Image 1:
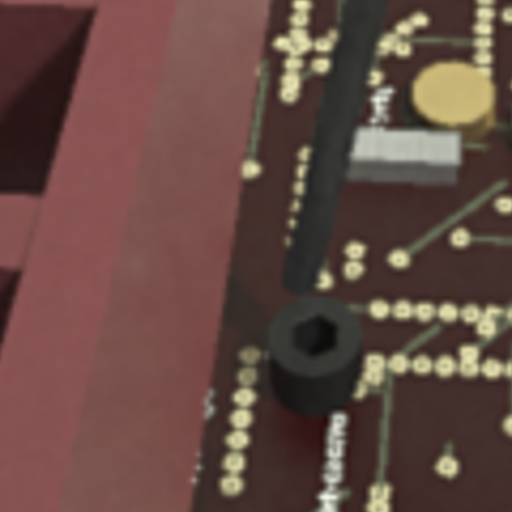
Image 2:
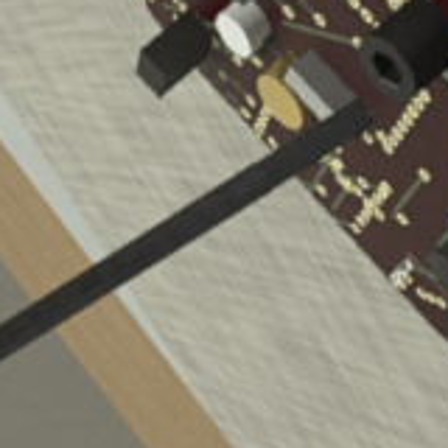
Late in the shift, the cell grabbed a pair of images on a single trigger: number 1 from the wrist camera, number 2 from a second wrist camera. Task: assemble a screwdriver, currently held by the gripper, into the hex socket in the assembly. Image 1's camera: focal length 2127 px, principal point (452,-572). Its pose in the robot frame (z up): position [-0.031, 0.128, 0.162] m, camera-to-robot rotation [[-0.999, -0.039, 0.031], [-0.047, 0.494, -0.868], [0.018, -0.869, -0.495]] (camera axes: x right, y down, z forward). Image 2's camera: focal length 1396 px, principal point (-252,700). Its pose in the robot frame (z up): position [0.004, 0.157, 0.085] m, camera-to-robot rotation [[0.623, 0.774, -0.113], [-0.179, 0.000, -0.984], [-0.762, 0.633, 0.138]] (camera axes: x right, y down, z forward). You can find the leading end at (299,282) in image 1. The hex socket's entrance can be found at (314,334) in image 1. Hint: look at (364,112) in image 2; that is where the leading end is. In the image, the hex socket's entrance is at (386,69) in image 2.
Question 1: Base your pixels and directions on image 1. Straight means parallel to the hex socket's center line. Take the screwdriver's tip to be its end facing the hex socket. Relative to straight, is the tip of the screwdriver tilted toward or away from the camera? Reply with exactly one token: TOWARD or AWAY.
TOWARD
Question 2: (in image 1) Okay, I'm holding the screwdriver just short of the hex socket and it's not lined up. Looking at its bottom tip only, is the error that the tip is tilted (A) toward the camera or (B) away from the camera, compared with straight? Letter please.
A
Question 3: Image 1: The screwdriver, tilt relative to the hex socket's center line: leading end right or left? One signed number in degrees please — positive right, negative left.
-12
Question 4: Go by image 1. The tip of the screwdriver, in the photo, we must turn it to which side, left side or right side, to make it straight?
right
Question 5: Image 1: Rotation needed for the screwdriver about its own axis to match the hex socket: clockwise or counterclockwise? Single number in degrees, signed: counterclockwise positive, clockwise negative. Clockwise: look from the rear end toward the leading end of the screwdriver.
0
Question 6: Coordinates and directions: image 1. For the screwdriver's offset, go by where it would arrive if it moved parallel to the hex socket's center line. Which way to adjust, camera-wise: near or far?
Near.
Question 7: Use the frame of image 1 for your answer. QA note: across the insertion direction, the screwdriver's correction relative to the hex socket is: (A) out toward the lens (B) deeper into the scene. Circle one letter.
A
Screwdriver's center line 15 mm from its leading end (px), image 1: (336,125)
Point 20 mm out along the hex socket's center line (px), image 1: (311,152)
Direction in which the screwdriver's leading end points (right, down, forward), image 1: [-0.21, 0.92, 0.33]
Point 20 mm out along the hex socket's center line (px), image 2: (208,219)
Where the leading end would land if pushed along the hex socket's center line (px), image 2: (389,92)
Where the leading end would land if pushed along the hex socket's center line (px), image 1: (300,306)
